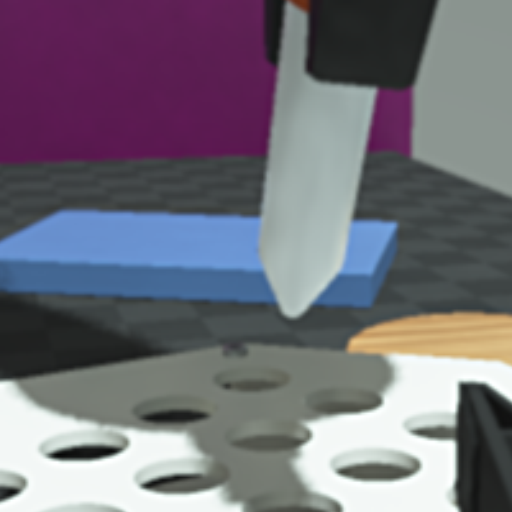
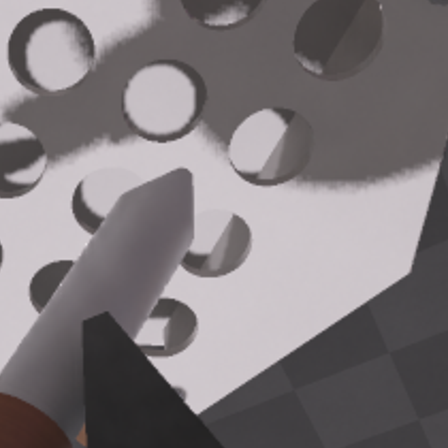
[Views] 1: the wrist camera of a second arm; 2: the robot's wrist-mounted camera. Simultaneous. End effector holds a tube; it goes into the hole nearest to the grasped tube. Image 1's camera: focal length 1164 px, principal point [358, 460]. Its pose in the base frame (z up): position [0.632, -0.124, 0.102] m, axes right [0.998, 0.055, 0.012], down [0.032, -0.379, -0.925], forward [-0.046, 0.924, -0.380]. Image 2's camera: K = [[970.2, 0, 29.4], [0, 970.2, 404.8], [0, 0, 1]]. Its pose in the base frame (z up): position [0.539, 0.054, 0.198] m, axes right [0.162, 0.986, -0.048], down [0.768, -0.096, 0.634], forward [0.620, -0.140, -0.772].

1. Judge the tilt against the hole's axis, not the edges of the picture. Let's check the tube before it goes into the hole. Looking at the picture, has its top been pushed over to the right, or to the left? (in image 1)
Right
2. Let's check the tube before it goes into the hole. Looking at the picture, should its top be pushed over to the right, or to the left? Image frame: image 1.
Left
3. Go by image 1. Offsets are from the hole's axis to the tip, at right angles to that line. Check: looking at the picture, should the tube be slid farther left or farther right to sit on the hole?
Farther left
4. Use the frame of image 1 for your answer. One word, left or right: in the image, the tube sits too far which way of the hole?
right
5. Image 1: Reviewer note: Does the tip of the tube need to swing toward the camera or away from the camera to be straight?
The tip needs to swing 29° toward the camera.
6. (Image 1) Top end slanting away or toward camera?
toward
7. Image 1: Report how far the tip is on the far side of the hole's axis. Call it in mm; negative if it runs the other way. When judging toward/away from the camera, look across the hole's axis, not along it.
1.1
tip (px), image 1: [292, 310]
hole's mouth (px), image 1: [269, 435]
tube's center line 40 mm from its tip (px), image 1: [324, 98]
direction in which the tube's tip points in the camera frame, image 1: [-0.15, 0.63, 0.76]
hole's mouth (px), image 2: [164, 102]
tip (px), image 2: [183, 176]
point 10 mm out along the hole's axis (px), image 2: [167, 125]
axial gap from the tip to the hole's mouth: 21.4 mm
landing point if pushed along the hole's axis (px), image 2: [174, 121]
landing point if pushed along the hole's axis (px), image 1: [293, 432]
